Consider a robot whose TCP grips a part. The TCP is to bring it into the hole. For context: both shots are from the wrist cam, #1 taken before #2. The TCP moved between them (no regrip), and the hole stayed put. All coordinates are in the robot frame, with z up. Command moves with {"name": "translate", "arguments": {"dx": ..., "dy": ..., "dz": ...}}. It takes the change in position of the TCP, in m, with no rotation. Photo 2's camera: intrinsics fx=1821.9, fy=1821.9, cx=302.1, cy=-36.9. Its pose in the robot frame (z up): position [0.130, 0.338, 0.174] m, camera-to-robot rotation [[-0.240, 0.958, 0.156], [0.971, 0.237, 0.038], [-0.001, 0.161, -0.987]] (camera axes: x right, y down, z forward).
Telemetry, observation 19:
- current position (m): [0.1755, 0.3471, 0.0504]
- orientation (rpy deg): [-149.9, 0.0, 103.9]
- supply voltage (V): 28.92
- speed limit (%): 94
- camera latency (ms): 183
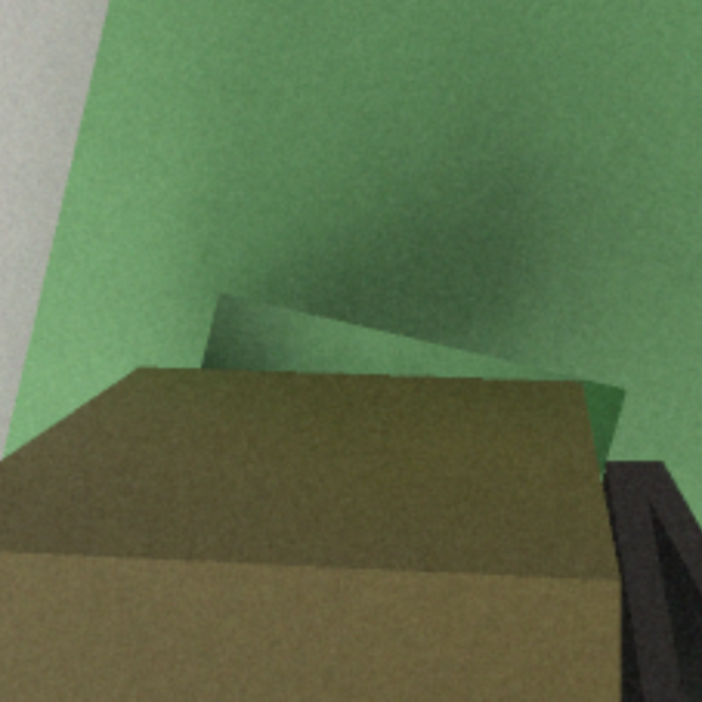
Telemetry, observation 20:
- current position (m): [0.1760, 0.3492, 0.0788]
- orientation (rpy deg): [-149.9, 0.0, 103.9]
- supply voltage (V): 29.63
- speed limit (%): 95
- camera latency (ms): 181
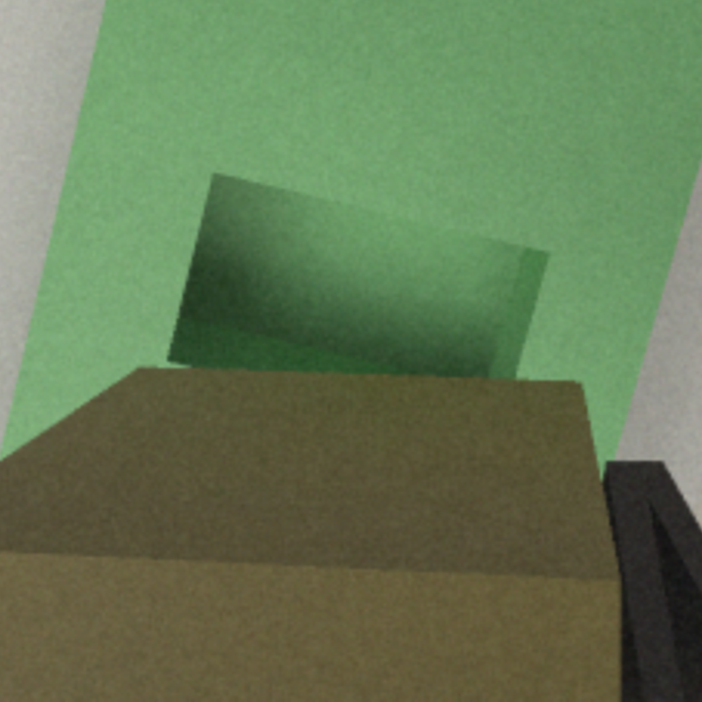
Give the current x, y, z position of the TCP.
[0.1760, 0.3492, 0.0788]
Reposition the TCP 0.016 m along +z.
{"name": "translate", "arguments": {"dx": 0.0000, "dy": 0.0000, "dz": 0.0160}}
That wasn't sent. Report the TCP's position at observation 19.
[0.1755, 0.3471, 0.0504]
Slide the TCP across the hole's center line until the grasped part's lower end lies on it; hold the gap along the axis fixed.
{"name": "translate", "arguments": {"dx": 0.0000, "dy": 0.0013, "dz": 0.0000}}
